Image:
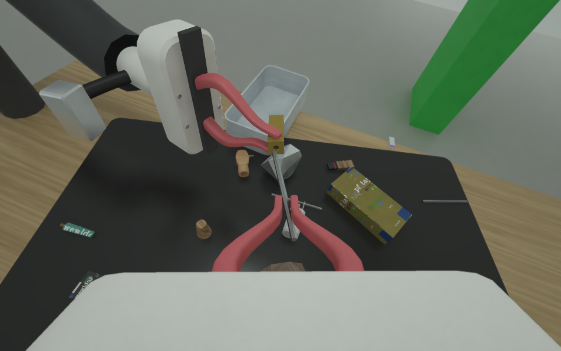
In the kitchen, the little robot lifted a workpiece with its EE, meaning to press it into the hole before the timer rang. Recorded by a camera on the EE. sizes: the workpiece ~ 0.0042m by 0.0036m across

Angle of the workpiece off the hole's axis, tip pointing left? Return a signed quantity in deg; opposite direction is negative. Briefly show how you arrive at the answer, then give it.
Tip at [274, 152]
50 mm back along its center line: [284, 197]
If it were straight, that would be at [272, 198]
The difference has a component of 12.0 px right
At about 1.44 px/mm, that's 12.0 / 1.44 = 8.3 mm
Its back end leans asin(8.3 / 50) = 10° that way, so its tip points left
Final answer: 10
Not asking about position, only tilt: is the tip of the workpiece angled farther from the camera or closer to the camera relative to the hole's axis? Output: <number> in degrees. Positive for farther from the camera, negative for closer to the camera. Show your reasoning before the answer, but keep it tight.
Tip at [274, 152]
50 mm back along its center line: [284, 197]
If it were straight, that would be at [272, 198]
The difference has a component of 1.3 px closer to the camera
At about 0.92 px/mm, that's 1.3 / 0.92 = 1.4 mm
Its back end leans asin(1.4 / 50) = 2° that way, so its tip points farther from the camera
Final answer: 2
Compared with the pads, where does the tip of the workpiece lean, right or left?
left
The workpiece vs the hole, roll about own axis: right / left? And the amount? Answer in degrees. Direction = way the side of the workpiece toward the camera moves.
Unclear from this view: probably between 1° left and 60° right. A closer look or another angle would help.
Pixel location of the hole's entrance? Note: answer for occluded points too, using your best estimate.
[275, 147]
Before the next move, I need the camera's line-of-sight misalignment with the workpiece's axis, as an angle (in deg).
39°
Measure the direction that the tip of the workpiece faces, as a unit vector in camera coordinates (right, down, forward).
[-0.16, -0.69, 0.71]
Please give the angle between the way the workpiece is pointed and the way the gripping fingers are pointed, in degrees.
24°
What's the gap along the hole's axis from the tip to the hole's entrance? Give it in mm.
6.6 mm
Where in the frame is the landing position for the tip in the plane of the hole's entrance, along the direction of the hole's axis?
[274, 147]
